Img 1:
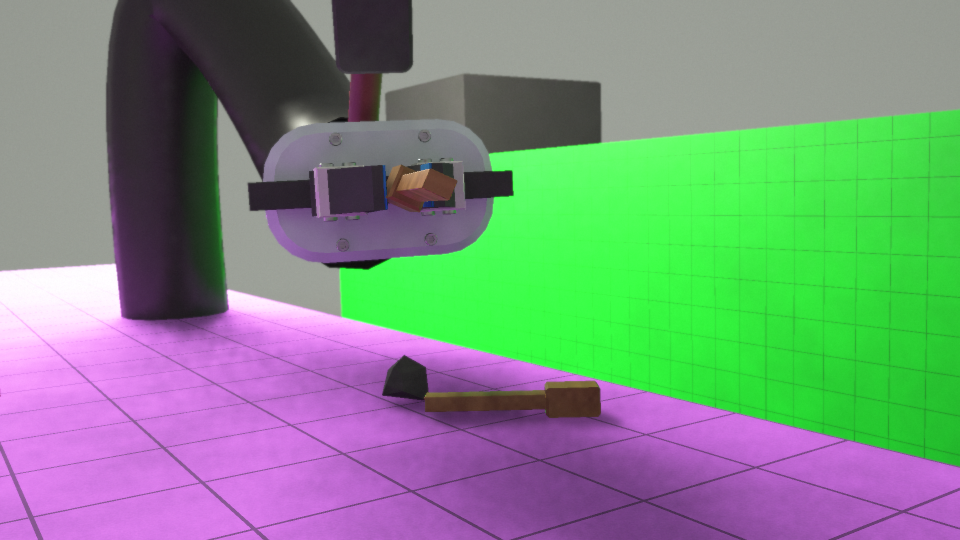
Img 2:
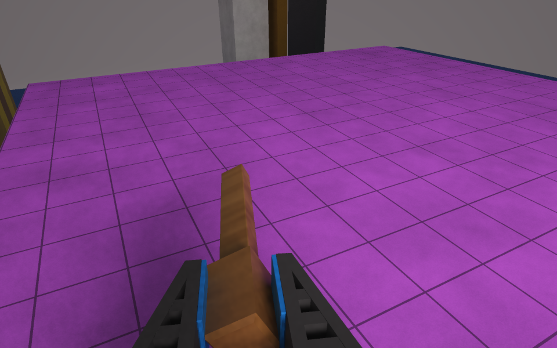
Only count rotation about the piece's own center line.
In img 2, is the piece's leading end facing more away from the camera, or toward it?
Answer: away
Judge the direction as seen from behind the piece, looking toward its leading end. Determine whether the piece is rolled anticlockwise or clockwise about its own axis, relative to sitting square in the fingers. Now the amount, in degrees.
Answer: 27° anticlockwise
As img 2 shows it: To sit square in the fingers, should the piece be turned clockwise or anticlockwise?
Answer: clockwise
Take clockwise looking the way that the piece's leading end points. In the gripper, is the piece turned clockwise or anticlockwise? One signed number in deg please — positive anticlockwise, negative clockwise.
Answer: 27
